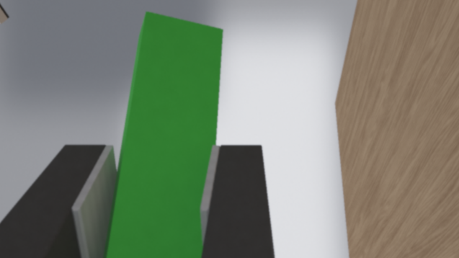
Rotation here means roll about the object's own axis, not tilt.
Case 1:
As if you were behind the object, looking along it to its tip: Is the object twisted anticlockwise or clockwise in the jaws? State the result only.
clockwise
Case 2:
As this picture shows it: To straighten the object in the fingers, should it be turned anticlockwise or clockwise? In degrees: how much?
21 deg anticlockwise
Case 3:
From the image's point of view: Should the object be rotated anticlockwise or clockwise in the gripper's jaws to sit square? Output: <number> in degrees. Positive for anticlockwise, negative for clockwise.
21
